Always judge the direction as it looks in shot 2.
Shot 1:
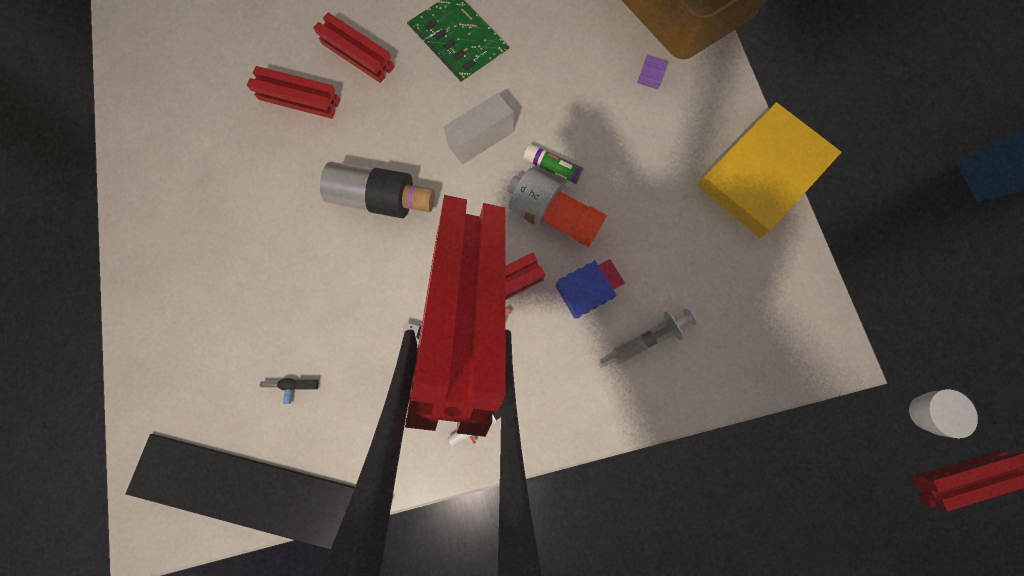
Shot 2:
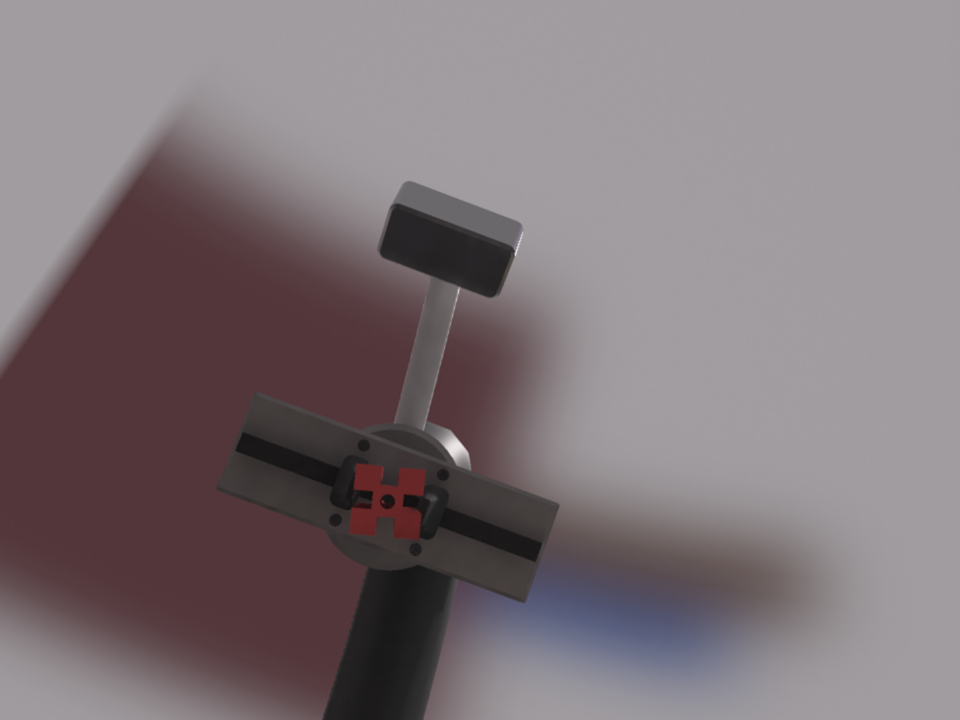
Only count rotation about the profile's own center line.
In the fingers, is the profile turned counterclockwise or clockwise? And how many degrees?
14.8° counterclockwise
